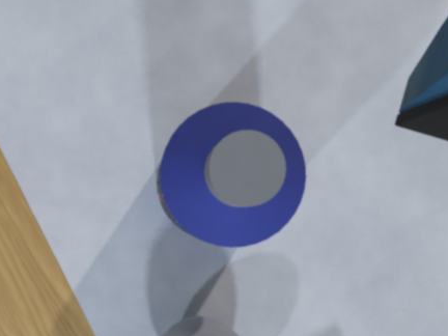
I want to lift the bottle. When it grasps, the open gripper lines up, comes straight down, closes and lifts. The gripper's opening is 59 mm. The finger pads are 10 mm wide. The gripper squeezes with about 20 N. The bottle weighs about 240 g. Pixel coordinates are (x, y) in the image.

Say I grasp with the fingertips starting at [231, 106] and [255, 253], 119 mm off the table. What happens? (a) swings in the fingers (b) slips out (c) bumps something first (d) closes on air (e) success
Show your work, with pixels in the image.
Way in: clear.
The fingers overlap it by 23 mm from their tips.
Width at the pads: 28 mm
Once gripped, the pads press on it head-on.
Weight: about 240 g
Center of mass: [222, 179], 1 mm horizontally from the middle of where it's gripped
The pads can hold that.
Answer: e
